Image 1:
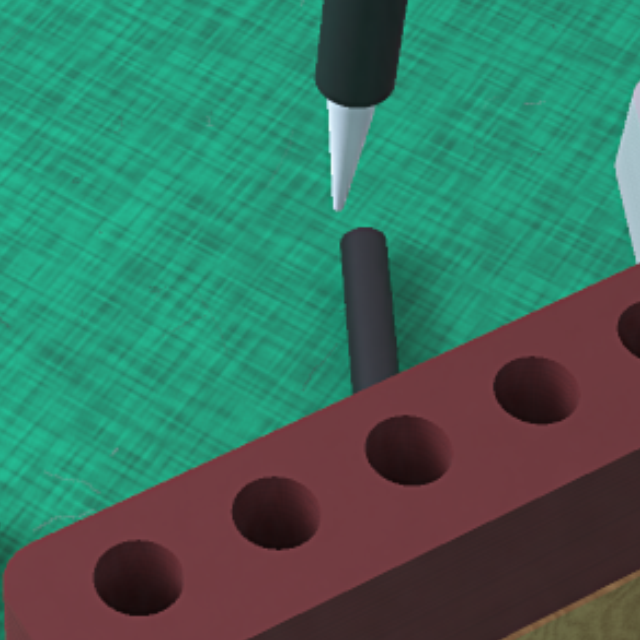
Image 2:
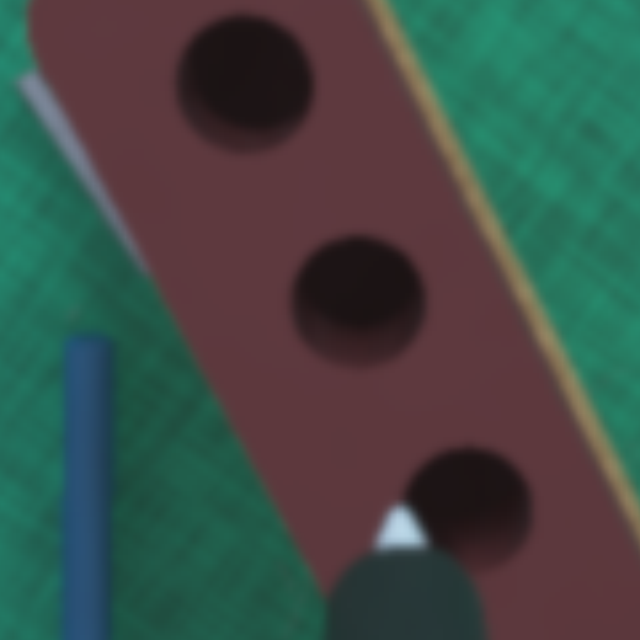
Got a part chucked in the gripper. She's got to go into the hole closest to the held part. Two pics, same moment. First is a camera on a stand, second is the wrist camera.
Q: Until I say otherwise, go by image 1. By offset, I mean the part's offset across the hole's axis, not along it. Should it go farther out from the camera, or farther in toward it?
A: Farther in toward the camera, 5 mm.

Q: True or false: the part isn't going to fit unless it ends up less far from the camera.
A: True

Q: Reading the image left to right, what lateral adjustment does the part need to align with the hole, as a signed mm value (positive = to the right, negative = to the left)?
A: -4 mm
